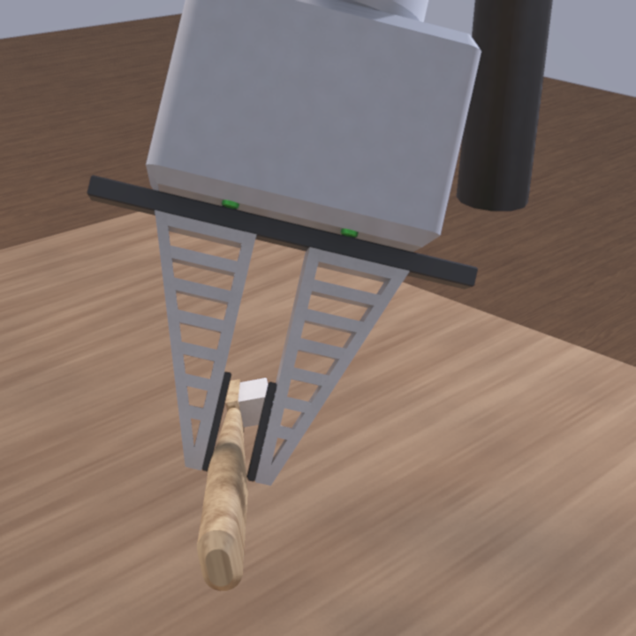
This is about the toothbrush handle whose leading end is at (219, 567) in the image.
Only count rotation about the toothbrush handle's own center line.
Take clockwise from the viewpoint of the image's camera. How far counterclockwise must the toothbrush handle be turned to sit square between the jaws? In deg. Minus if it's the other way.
-24.2
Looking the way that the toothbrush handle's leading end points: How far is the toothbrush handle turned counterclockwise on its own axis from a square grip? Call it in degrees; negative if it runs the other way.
-24.2
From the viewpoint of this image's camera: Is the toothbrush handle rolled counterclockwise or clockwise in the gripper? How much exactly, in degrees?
counterclockwise, 24.2 degrees
